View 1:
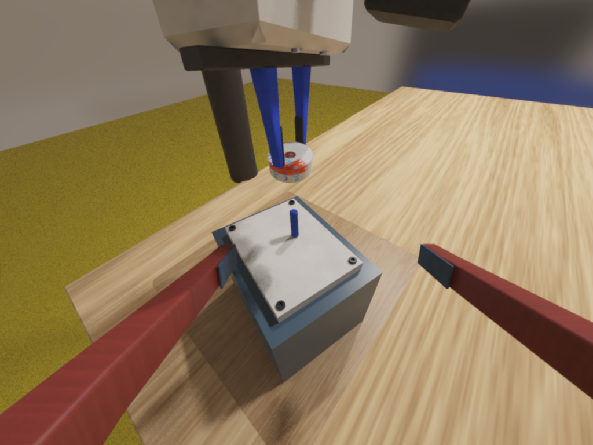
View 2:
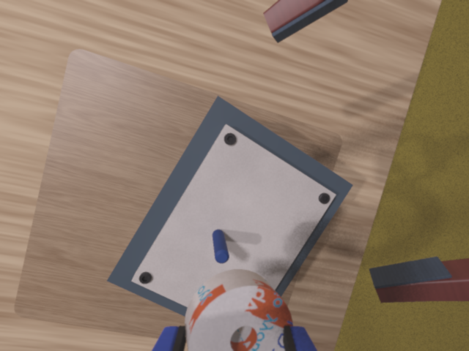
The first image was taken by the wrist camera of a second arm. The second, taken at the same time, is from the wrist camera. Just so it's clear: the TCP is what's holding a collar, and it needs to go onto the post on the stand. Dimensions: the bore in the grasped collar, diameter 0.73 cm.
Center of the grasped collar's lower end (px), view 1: [290, 168]
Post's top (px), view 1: [293, 210]
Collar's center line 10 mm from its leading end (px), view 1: [290, 155]
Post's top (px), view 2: [222, 257]
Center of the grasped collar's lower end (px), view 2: [232, 315]
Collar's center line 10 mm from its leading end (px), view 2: [243, 337]
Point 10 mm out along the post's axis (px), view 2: [224, 269]
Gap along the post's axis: 0.036 m
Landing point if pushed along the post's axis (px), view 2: [222, 258]
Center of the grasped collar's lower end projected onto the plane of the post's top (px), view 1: [293, 210]

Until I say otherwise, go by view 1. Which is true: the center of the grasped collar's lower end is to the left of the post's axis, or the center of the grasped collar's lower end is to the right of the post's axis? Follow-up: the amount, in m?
0.000 m

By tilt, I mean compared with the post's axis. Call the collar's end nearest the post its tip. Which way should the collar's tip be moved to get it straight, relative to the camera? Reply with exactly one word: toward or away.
toward
